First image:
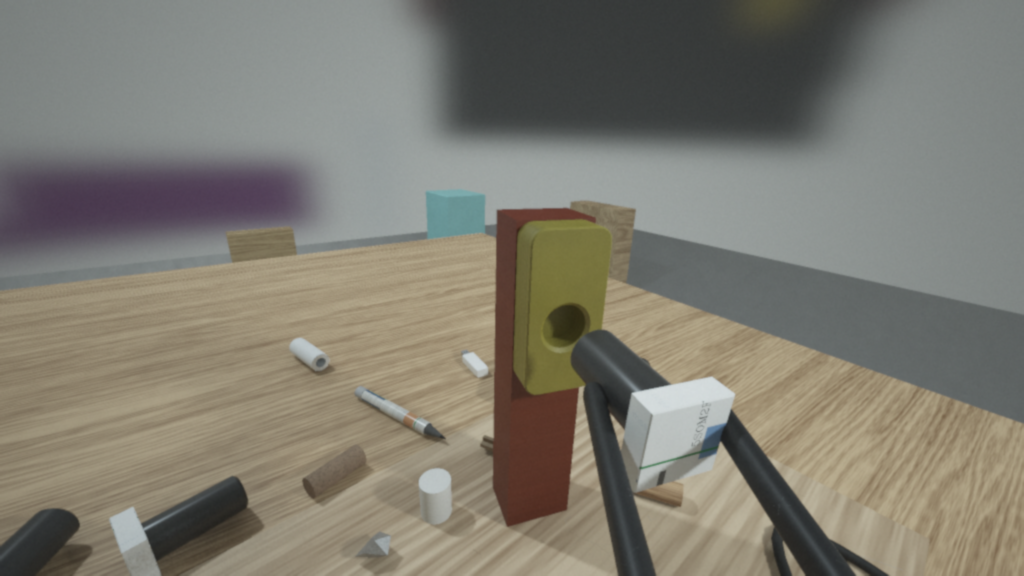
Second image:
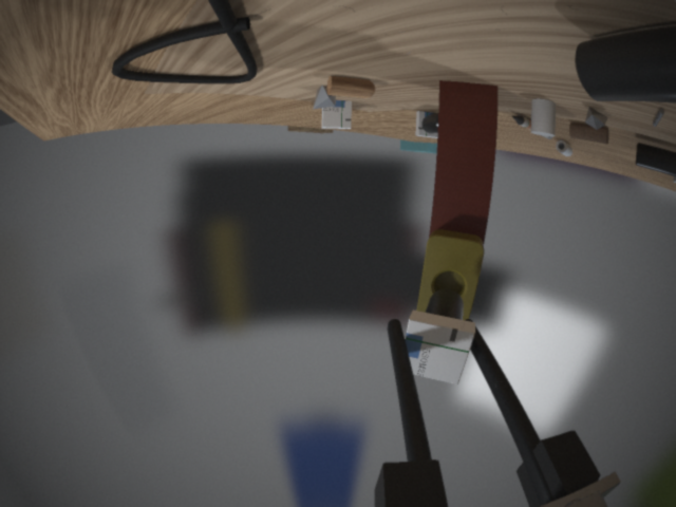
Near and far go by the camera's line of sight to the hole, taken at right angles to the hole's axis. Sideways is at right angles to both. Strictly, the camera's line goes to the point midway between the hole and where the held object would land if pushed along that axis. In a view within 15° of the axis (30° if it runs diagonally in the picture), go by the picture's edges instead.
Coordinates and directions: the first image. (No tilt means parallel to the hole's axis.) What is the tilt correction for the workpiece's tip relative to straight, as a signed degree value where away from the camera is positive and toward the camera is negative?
+2.4°
